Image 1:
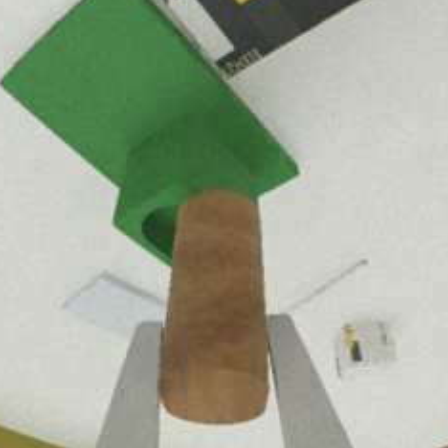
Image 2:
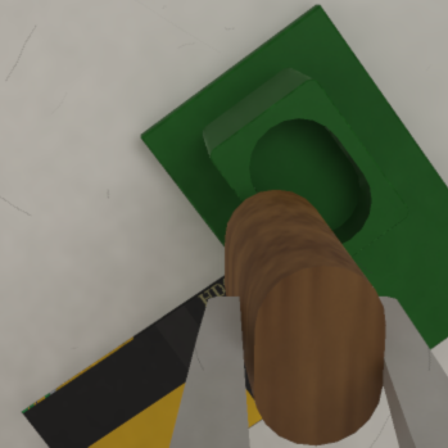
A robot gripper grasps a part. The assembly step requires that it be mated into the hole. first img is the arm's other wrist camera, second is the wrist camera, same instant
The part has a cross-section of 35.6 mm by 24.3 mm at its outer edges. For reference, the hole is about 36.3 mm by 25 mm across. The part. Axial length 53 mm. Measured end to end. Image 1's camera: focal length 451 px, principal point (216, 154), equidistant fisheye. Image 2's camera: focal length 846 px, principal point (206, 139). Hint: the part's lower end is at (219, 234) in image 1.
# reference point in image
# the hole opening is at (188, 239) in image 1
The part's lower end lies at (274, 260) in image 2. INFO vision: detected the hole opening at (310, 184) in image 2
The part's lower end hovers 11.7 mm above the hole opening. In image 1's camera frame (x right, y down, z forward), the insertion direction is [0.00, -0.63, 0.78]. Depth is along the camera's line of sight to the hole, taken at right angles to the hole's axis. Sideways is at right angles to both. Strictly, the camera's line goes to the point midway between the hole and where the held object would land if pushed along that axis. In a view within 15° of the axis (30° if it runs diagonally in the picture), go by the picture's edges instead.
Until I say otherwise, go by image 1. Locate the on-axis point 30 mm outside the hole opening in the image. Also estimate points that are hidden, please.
(184, 314)

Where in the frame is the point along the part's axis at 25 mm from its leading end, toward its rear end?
(217, 303)

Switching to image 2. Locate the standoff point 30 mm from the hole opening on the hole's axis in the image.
(334, 213)

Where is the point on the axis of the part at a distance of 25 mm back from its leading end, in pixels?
(292, 299)

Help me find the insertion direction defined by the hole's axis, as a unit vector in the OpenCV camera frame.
[-0.06, -0.16, 0.99]

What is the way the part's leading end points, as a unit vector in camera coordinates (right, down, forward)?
[-0.08, -0.20, 0.98]

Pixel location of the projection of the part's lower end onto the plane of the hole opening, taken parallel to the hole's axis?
(268, 246)

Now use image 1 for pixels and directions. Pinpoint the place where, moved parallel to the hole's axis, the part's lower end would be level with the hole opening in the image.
(219, 206)

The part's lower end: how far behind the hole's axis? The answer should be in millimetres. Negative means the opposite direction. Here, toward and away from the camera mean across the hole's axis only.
-16.9

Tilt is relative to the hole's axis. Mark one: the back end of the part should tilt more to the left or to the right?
right

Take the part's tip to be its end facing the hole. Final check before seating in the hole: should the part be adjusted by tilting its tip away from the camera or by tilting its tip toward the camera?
It should be adjusted by tilting its tip 2.2° toward the camera.

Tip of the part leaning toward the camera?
No

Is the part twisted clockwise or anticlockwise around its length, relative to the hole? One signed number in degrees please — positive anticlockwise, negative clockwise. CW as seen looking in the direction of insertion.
-36.5

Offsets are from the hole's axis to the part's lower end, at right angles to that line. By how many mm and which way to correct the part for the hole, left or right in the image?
9.8 mm left

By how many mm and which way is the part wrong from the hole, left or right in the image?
9.8 mm right

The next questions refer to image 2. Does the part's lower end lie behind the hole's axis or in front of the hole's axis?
behind

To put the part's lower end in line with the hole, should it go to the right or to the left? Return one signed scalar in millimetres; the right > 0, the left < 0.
17.7
